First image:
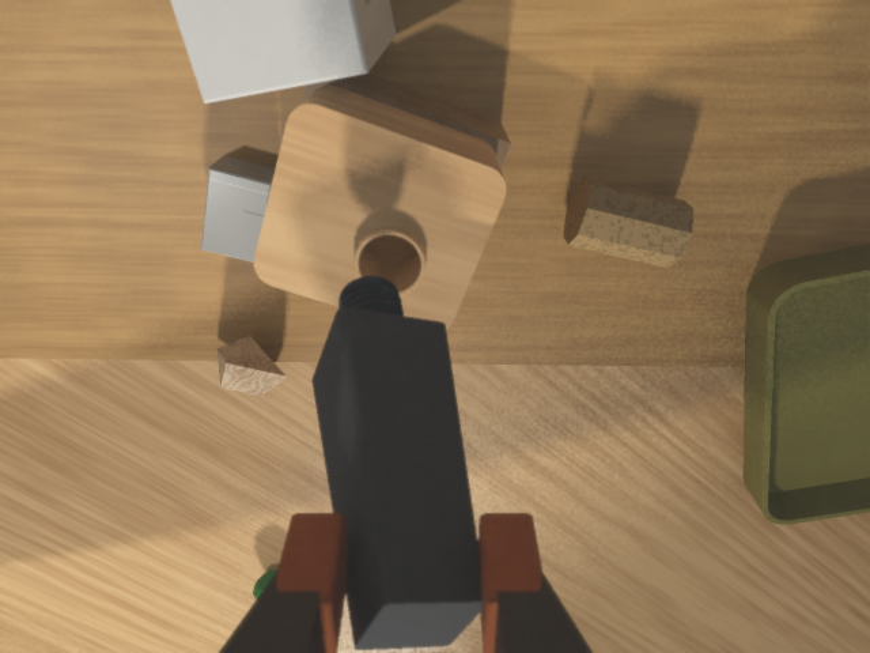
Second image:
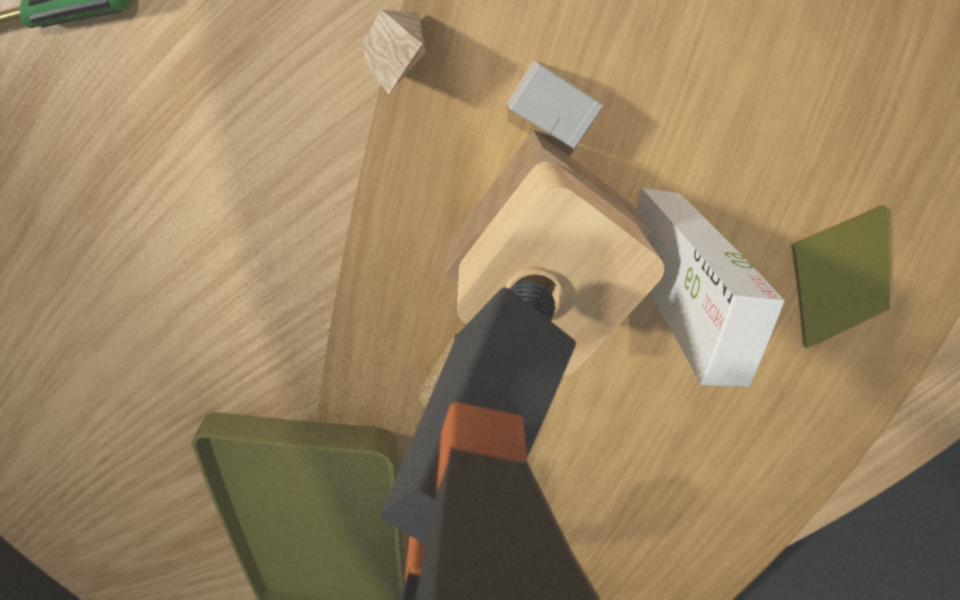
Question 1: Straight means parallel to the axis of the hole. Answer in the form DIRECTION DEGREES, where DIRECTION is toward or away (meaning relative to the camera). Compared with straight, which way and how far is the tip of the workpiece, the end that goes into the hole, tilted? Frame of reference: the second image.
toward 1.5
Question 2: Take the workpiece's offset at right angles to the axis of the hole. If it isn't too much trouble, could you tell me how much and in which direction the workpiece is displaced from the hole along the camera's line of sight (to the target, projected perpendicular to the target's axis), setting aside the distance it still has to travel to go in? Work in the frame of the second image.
5.9 mm toward the camera
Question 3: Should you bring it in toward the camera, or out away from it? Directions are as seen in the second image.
Out away from it
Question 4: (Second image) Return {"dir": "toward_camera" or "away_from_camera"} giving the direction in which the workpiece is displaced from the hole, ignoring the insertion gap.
{"dir": "toward_camera"}
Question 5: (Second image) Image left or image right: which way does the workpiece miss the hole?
Image left
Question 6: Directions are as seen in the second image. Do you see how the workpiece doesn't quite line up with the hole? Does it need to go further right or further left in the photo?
It needs to go further right.
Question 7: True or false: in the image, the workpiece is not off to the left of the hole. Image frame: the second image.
False
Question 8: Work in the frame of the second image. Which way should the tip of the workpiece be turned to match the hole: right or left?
Left
